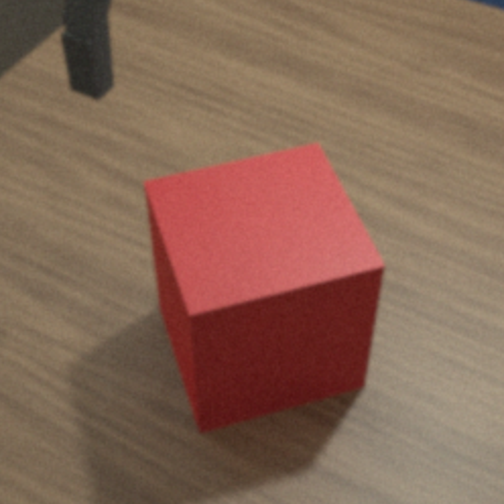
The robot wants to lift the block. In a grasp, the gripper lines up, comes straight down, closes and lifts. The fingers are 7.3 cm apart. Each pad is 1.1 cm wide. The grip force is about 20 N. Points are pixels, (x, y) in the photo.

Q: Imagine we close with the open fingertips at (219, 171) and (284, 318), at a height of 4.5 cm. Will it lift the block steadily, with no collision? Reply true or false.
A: false
